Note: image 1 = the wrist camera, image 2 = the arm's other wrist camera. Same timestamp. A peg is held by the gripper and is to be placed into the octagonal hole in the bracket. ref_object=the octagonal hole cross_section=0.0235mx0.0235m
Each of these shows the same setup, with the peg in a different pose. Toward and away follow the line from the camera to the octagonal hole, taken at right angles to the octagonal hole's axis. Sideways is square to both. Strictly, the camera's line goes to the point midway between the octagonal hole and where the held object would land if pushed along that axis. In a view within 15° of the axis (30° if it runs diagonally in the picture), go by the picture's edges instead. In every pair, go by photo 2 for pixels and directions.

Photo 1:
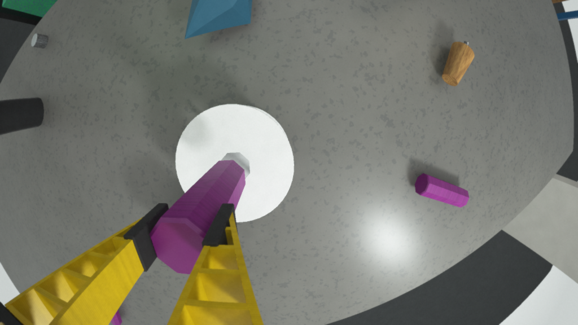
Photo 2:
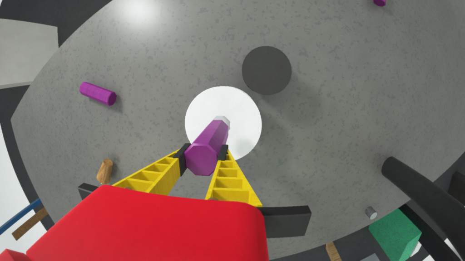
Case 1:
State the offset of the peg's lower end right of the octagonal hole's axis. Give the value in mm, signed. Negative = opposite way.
0.0

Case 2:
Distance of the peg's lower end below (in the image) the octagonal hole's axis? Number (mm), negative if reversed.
0.0

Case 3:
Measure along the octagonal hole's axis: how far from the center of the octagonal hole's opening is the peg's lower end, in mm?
24.2 mm

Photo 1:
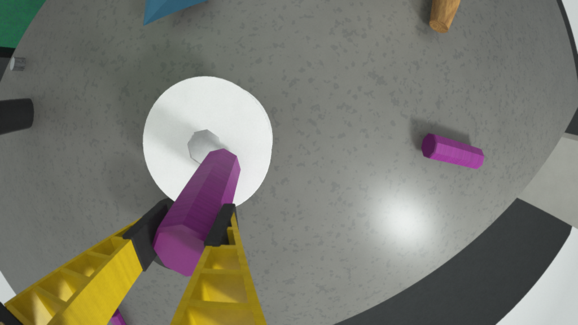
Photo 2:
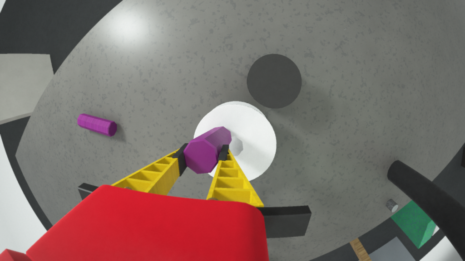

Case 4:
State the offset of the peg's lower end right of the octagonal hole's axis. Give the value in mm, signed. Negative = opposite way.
-15.3

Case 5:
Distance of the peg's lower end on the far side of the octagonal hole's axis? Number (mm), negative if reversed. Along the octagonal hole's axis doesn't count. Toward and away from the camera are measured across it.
-8.3

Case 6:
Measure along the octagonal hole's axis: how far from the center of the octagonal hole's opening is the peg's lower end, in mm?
3.9 mm

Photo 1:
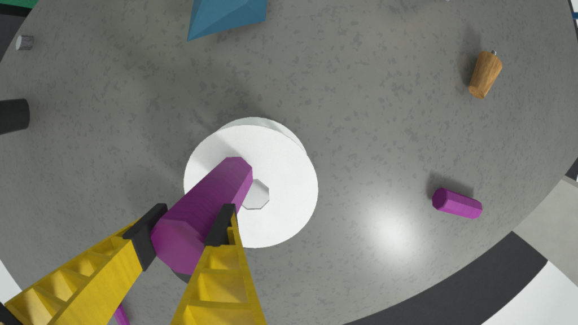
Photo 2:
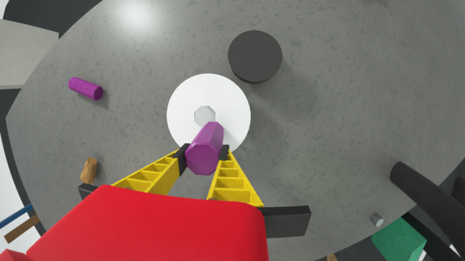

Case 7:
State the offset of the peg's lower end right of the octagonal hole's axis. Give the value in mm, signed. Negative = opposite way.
+9.2

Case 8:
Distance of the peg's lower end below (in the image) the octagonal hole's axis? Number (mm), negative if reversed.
+16.7

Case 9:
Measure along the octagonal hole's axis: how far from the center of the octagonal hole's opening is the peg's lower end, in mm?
1.7 mm

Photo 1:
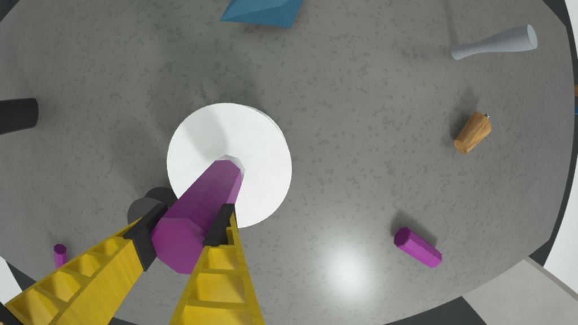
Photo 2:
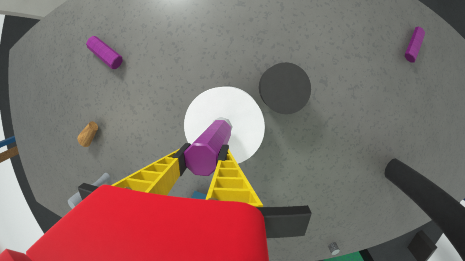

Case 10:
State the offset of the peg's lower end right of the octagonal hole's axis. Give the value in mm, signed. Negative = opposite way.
0.0

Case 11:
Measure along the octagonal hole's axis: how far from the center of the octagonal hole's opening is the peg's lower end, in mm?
13.3 mm

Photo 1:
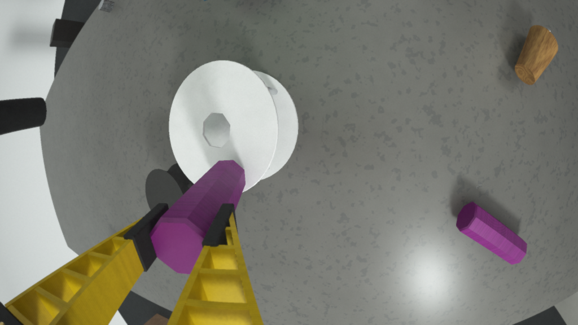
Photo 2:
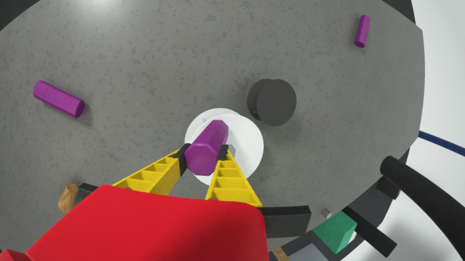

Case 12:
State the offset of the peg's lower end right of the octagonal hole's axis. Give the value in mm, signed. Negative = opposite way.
-10.4

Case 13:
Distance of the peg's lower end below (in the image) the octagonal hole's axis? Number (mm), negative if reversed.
-31.0

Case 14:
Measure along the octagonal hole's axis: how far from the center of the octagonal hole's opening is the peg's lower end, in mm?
4.3 mm
